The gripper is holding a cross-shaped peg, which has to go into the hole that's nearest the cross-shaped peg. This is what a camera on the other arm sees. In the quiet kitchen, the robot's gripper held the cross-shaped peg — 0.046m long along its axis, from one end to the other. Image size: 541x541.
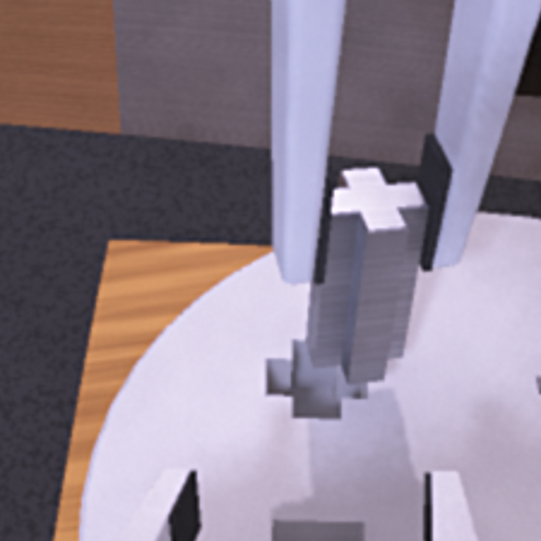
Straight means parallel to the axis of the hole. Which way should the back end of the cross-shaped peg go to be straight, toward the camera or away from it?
Toward the camera, by 4°.
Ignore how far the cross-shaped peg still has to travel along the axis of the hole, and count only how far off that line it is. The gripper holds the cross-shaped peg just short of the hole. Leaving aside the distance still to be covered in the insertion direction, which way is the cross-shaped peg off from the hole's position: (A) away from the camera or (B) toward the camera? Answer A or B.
A
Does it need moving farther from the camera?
No.
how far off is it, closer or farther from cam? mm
farther, 1.8 mm
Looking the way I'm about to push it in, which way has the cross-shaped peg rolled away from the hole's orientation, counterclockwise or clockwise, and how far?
Counterclockwise, 12°.
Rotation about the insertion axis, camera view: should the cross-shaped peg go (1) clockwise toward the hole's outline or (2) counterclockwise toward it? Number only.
1
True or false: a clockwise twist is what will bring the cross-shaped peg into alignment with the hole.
True
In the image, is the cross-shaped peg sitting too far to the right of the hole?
Yes
